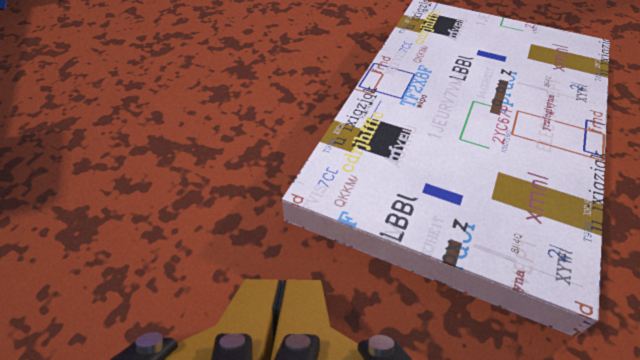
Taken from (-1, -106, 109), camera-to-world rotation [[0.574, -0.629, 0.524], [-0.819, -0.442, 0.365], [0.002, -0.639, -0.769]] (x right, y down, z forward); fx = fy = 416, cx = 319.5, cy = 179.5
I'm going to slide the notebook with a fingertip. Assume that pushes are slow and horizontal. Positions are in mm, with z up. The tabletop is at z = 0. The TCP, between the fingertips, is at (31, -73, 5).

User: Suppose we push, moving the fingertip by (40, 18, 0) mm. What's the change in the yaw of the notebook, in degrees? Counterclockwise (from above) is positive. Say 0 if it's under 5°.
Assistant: -10
